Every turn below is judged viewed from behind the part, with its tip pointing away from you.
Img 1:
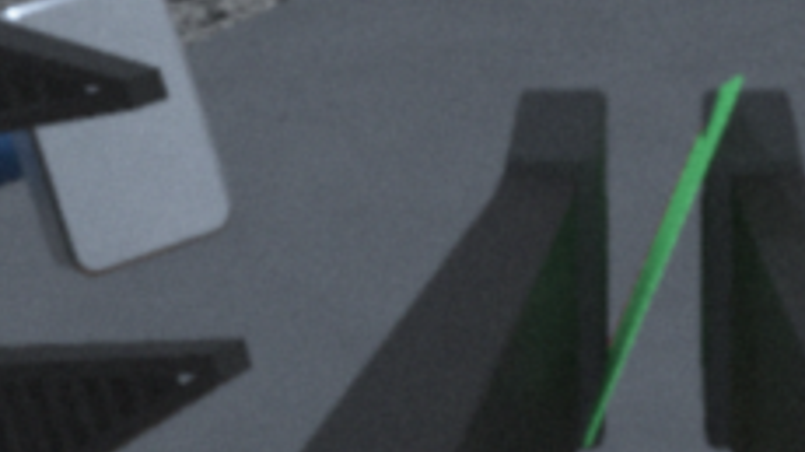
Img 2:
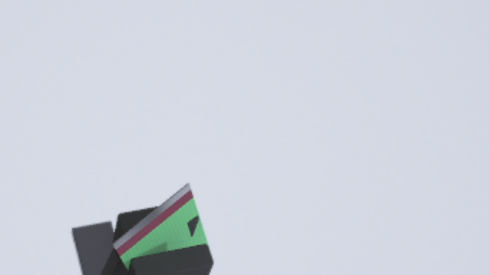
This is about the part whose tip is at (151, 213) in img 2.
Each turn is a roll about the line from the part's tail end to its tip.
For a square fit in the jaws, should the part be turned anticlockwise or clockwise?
anticlockwise

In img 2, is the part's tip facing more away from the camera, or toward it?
toward
